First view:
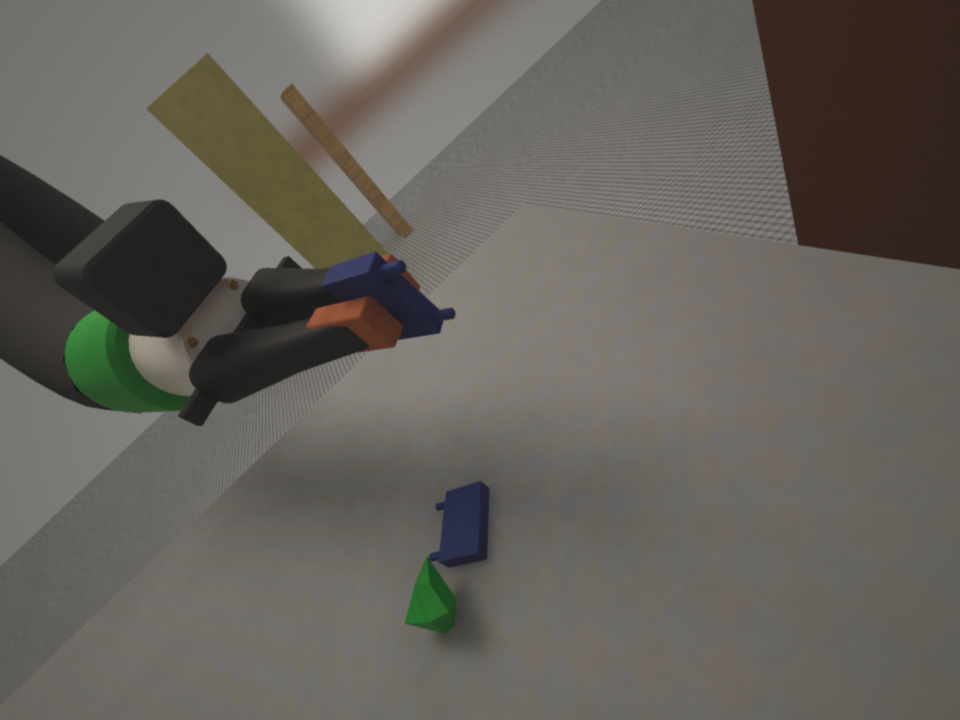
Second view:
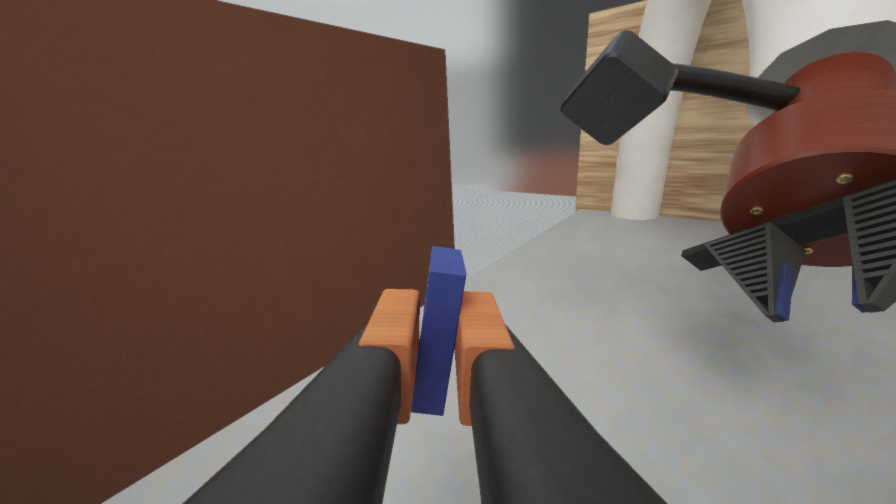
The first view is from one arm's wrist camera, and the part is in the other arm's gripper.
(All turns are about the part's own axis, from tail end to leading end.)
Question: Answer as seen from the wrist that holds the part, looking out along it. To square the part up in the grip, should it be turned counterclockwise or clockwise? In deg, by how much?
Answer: Counterclockwise, 6°
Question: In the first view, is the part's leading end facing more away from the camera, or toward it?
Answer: Toward
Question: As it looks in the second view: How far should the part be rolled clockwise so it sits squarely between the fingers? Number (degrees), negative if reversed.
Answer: -6
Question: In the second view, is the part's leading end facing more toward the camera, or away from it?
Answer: Away
